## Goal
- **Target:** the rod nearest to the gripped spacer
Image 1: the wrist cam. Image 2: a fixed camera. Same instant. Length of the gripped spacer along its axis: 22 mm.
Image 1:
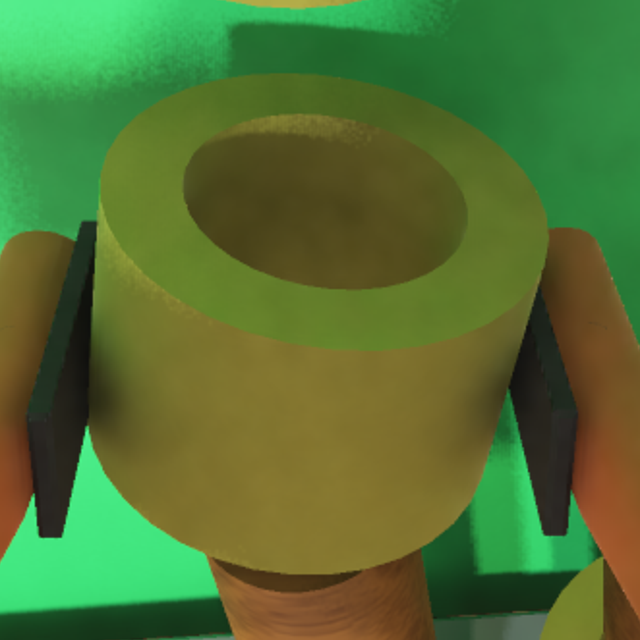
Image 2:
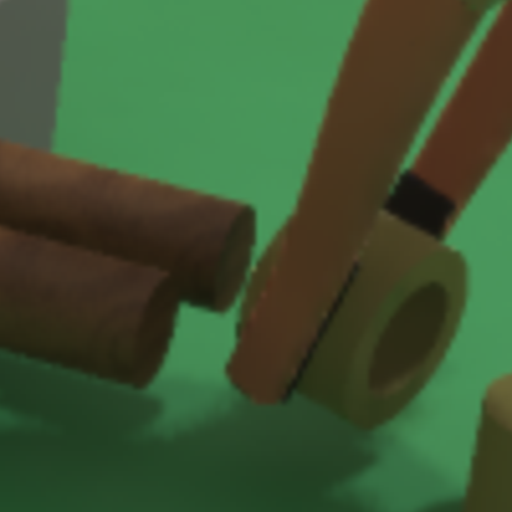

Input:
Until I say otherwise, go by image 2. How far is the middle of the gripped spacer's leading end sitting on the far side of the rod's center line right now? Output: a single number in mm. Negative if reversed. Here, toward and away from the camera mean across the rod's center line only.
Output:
-0.5

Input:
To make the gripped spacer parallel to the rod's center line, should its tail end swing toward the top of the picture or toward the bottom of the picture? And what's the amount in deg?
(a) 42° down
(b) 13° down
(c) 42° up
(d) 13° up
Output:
d

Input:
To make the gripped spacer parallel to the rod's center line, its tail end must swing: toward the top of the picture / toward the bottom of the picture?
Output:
Up
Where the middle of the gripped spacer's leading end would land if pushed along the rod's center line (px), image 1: (307, 493)

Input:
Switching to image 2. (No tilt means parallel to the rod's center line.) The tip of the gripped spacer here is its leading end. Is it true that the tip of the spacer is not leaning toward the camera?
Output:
Yes
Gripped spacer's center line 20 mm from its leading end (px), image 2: (400, 335)
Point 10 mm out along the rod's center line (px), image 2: (294, 275)
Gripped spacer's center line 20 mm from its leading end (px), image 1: (322, 213)
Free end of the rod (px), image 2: (235, 259)
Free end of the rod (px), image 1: (301, 494)
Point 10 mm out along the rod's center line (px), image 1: (282, 422)

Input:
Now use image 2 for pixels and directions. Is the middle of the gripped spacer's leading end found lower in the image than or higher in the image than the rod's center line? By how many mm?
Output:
Lower, 0.3 mm

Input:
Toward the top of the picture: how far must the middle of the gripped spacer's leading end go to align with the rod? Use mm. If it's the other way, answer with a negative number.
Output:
0.3
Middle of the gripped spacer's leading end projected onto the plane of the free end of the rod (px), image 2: (234, 261)
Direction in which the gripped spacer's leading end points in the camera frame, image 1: [-0.12, 0.80, 0.58]
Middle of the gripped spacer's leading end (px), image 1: (287, 414)
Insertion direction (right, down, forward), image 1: [0.15, 0.72, 0.68]
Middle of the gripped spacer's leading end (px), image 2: (298, 278)
